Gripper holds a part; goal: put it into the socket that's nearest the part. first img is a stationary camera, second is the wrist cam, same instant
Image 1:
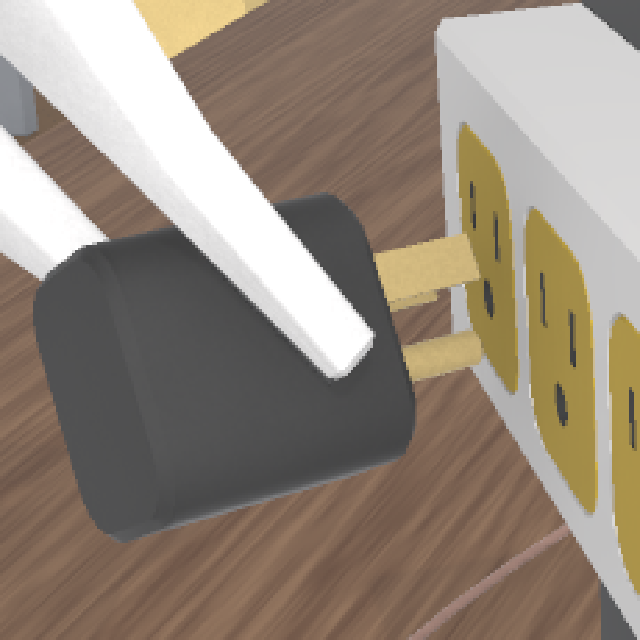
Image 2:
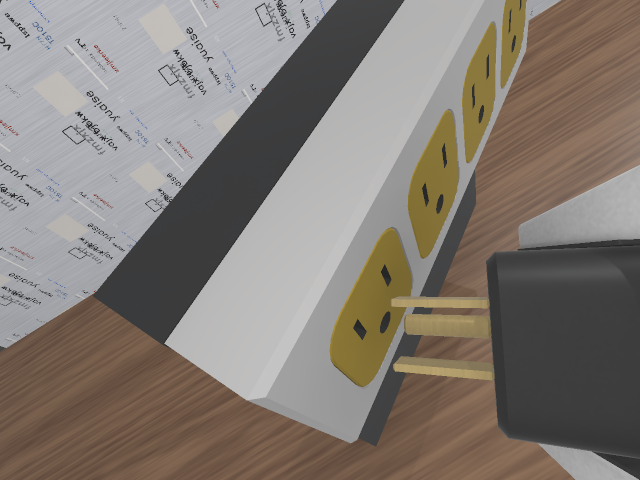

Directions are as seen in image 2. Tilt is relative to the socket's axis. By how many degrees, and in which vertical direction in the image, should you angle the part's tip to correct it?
19° up
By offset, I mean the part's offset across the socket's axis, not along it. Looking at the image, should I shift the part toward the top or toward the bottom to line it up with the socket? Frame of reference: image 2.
Shift it toward the top of the image.
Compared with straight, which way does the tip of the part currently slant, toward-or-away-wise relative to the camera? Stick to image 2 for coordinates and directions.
Toward the camera
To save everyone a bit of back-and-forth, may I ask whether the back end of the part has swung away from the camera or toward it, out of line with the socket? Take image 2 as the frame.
Away
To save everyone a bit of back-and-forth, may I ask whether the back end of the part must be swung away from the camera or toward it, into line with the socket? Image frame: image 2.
Toward
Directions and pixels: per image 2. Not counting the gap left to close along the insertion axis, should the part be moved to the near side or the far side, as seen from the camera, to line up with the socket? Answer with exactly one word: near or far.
near
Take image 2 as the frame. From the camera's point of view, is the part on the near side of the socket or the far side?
The far side.
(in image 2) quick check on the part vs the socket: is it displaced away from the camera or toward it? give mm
away from the camera, 5.8 mm
